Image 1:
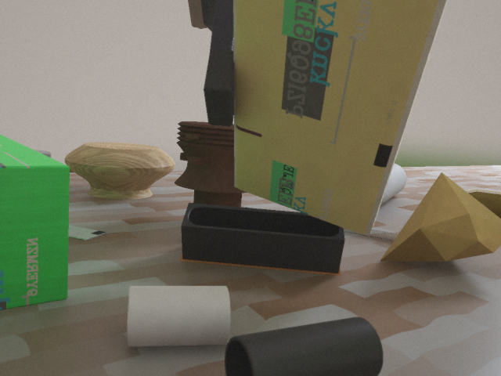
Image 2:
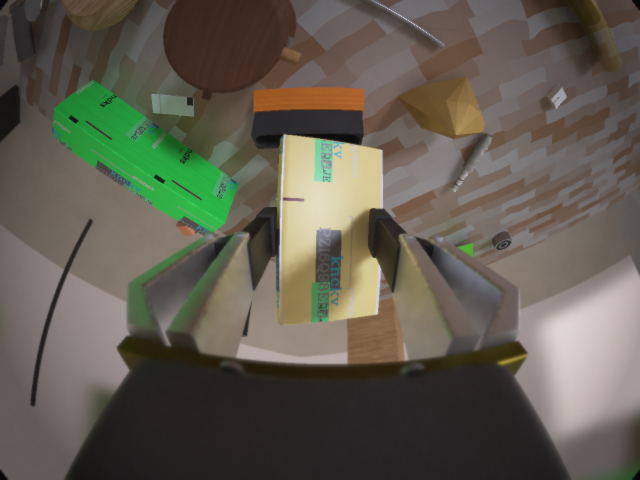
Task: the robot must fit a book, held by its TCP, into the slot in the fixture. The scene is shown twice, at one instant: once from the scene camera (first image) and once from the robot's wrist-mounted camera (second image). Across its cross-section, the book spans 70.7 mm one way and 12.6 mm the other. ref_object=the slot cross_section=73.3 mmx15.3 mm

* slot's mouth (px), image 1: (263, 220)
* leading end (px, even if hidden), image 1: (301, 202)
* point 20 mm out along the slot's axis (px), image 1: (266, 186)
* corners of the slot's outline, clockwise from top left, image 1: (192, 205), (337, 217), (339, 237), (186, 223)
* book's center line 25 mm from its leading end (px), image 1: (307, 166)
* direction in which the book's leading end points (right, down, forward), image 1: [-0.01, 0.68, 0.73]
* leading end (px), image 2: (333, 143)
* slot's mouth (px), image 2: (307, 140)
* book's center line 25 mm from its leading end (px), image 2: (332, 179)
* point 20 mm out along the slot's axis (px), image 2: (306, 164)
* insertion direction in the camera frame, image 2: [0.02, -0.98, 0.19]
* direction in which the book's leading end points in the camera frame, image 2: [0.02, -1.00, -0.05]
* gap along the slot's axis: 7.6 mm
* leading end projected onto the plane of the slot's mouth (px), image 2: (333, 134)
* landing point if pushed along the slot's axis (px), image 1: (300, 215)
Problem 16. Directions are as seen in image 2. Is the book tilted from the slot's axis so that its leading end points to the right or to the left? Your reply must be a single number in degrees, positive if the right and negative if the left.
0
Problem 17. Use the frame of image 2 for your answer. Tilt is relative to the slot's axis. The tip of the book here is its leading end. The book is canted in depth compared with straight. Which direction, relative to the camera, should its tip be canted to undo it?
Away from the camera
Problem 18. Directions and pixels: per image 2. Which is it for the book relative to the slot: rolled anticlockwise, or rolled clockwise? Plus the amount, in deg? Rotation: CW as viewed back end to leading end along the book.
clockwise, 20°
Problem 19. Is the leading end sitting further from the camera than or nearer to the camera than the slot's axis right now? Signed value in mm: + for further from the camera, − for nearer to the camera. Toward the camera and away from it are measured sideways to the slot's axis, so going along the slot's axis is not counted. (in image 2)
-7.7
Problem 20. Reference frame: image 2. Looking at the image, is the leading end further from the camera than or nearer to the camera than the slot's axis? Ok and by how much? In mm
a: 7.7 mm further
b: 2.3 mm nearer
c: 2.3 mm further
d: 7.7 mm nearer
d
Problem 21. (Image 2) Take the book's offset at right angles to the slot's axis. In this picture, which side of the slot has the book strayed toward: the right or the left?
It has strayed toward the right.
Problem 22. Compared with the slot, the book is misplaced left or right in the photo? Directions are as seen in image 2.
Right
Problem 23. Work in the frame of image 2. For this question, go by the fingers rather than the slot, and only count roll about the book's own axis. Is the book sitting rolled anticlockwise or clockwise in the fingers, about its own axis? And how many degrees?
clockwise, 20°
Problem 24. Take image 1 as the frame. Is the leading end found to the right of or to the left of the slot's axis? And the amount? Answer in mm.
right, 17.7 mm
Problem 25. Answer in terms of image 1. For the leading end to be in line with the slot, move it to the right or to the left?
left
